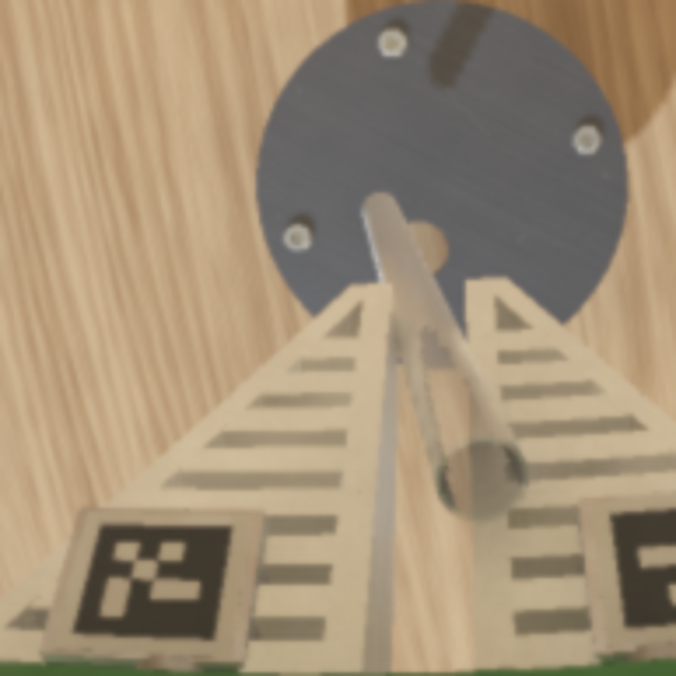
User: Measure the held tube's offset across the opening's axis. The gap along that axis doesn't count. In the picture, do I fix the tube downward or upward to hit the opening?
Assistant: Fix it downward in the picture.
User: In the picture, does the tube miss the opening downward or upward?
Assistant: It misses upward in the picture.
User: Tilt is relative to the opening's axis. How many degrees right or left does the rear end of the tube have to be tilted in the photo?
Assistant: 9° left.
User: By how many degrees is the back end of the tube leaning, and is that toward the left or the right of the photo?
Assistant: 9°, toward the right.
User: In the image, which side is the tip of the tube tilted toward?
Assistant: Left
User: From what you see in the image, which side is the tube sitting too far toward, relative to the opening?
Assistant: The left
